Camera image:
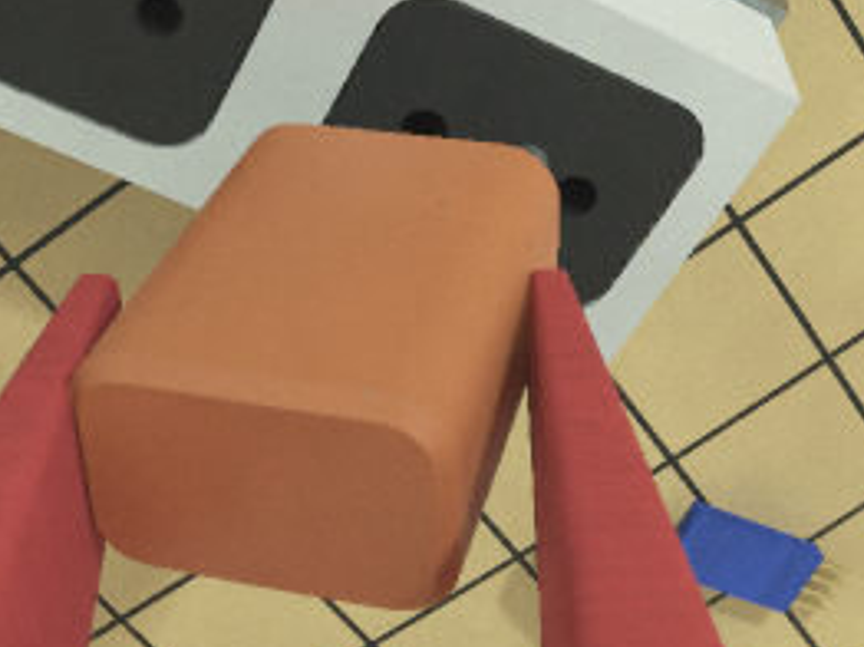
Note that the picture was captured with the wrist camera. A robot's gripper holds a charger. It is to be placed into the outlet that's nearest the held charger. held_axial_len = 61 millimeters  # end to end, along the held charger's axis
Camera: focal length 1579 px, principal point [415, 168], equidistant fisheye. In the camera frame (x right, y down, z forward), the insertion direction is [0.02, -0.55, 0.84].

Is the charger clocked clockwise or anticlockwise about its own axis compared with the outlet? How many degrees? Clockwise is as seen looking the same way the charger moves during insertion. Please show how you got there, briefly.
Across its tip, its midline runs from [340, 140] to [548, 162]
Matched to the outlet, that would run from [351, 96] to [534, 206]
So it's rolled about 28° anticlockwise
=> 28 degrees anticlockwise
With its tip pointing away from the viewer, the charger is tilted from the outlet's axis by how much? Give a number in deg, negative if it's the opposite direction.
6
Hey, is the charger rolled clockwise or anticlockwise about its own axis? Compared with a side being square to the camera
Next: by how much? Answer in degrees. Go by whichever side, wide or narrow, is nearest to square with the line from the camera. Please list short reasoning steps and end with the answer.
Across its tip, its midline runs from [340, 140] to [548, 162]
Square to the camera, that would run from [349, 100] to [536, 202]
So it's rolled about 25° anticlockwise
=> 25 degrees anticlockwise
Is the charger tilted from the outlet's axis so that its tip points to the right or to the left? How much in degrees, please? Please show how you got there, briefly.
Tip at [443, 151]
50 mm back along its center line: [299, 416]
If it were straight, that would be at [441, 476]
The difference has a component of 139.2 px to the left
At about 12.11 px/mm, that's 139.2 / 12.11 = 11.5 mm
Its tail end leans asin(11.5 / 50) = 13° that way, so its tip points to the right
=> 13 degrees right
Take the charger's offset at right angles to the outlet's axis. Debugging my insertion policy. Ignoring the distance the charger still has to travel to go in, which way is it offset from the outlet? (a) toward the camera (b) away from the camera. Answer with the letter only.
a
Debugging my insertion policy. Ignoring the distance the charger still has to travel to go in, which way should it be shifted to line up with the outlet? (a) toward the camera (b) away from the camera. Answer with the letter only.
b
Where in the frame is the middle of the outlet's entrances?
[499, 164]
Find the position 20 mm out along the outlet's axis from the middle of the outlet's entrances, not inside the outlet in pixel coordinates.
[505, 272]
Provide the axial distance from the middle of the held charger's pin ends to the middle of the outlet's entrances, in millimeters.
2.8
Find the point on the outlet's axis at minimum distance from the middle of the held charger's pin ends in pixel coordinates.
[500, 178]
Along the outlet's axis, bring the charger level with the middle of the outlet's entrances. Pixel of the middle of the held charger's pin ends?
[443, 137]
